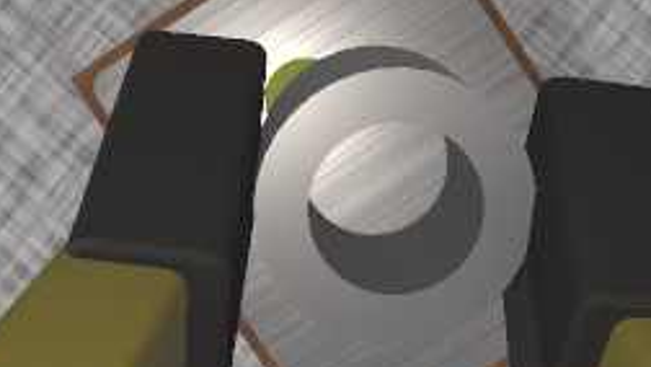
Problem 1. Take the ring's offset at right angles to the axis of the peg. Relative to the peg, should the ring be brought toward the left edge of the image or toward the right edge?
It should be brought toward the left edge.

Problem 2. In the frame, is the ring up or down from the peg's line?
It's down from the line in the frame.

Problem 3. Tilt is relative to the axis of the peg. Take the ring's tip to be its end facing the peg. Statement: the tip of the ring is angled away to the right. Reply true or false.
false

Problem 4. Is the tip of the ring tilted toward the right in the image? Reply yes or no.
no

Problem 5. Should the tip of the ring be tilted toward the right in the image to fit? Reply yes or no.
yes

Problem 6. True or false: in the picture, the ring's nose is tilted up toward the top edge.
True

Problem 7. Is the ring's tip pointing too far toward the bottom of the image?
No

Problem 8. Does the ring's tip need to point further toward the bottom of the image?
Yes
